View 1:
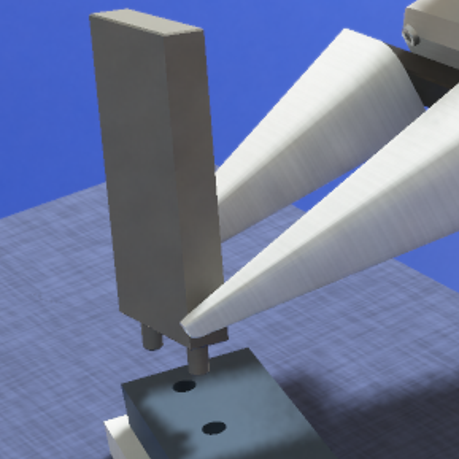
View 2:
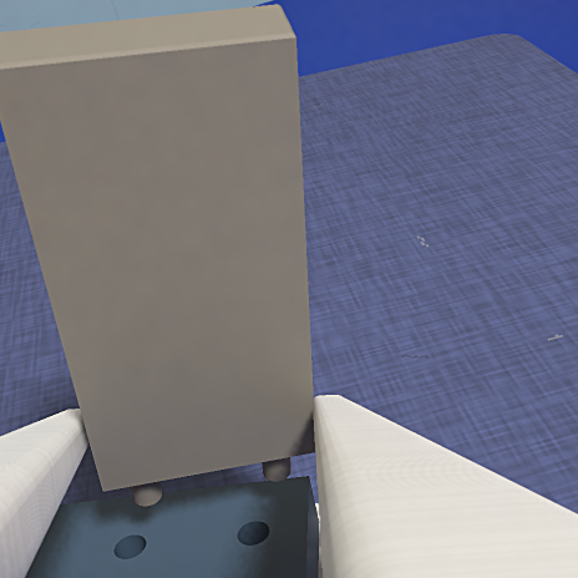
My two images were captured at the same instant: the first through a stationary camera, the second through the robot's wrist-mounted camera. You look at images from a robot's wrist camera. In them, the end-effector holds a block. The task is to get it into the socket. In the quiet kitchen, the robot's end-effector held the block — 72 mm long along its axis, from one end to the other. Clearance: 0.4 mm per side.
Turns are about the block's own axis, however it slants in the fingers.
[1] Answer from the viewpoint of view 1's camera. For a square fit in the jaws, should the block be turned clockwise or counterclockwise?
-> Clockwise
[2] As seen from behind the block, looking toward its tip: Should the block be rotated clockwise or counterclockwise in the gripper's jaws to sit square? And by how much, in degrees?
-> Clockwise, 10°
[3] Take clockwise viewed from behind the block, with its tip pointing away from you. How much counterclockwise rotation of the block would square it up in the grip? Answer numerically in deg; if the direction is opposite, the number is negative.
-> -10
